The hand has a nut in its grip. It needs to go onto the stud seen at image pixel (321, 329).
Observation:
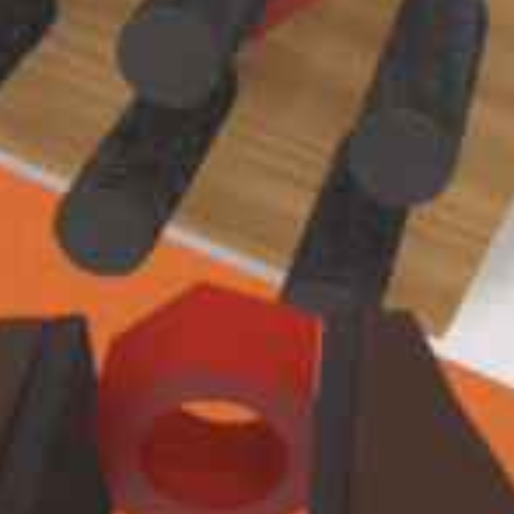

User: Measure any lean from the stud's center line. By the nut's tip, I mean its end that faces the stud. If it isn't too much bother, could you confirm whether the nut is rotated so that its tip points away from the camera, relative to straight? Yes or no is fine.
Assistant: No
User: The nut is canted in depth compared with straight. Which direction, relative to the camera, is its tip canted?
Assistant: Toward the camera
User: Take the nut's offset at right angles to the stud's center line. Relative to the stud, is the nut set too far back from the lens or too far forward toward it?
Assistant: Too far forward toward the lens, 8 mm.
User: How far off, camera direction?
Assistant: 8 mm too close to the camera.
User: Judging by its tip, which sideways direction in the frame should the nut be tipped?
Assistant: Right
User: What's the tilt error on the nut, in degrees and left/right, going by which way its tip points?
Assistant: 9° left
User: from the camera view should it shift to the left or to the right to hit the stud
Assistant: to the right
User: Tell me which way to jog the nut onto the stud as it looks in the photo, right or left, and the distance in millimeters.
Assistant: Right, 5 millimeters
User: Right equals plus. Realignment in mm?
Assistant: 5 mm
